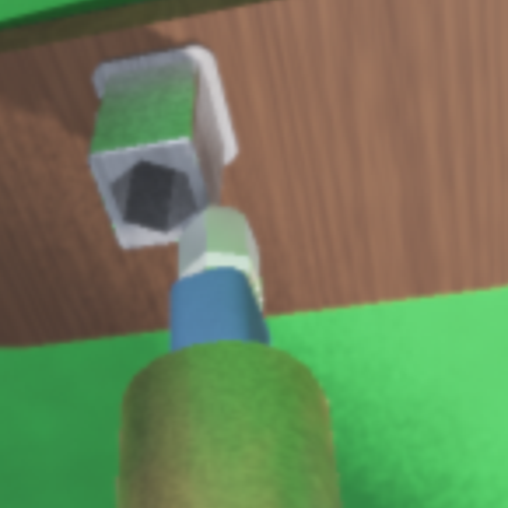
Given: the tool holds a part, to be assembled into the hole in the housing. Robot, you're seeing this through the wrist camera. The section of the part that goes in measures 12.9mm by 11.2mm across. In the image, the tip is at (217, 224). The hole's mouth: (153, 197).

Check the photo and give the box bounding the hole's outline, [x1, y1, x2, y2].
[110, 160, 196, 232]
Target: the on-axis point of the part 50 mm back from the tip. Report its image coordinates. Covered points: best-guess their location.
(228, 462)
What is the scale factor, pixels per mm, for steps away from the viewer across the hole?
5.0
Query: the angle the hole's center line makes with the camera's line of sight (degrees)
38°
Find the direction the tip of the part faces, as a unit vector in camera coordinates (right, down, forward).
[-0.02, -0.80, 0.61]
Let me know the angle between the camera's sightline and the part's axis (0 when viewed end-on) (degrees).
38°
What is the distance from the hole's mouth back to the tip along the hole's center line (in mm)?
2 mm
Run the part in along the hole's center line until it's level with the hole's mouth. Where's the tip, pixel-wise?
(218, 216)
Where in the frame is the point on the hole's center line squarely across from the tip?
(152, 205)
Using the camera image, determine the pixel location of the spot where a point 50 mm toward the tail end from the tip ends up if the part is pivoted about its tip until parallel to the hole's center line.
(195, 465)
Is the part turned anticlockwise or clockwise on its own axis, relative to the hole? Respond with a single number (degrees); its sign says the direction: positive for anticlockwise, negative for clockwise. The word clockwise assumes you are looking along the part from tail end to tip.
+6
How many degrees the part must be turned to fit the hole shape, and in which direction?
6° clockwise
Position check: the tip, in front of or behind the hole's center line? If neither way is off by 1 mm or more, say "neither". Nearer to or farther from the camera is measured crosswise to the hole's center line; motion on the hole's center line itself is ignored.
behind
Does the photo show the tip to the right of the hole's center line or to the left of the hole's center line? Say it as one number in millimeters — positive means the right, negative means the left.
+11
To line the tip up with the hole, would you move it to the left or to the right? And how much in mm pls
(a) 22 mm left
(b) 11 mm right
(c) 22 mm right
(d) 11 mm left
d
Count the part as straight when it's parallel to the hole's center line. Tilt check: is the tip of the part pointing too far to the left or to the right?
left
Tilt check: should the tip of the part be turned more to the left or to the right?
right
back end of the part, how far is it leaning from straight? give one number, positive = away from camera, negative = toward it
-2°
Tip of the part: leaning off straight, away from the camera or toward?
Away
